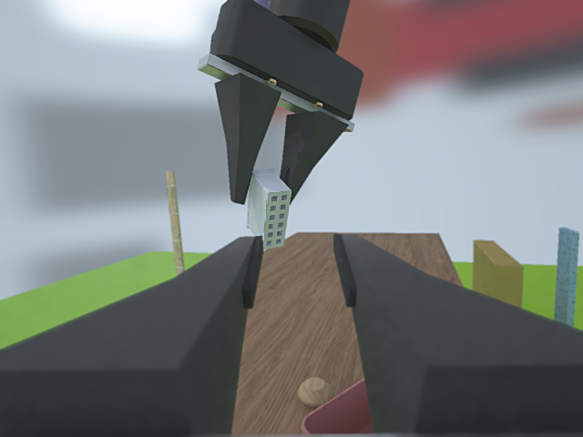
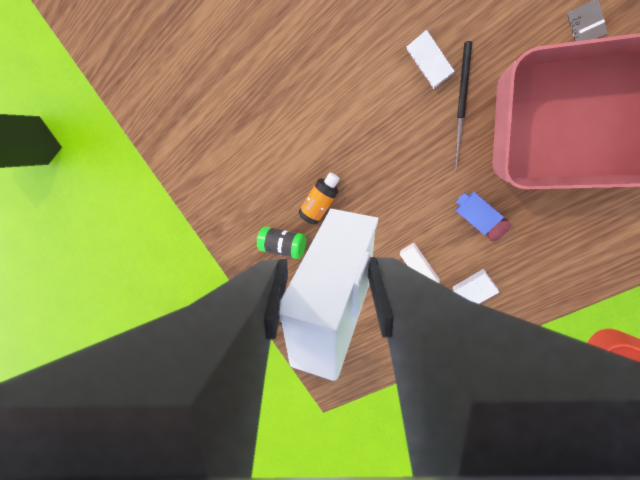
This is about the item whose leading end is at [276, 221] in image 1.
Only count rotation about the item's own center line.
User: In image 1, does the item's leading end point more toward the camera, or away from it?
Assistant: Toward
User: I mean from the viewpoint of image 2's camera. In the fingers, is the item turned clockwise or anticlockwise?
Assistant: Clockwise
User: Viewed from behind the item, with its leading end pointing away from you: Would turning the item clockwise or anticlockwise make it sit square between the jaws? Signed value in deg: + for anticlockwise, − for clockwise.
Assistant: 20
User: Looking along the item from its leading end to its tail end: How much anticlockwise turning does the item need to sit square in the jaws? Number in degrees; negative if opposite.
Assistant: -20
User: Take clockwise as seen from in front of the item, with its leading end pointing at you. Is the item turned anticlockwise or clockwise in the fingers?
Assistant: Anticlockwise
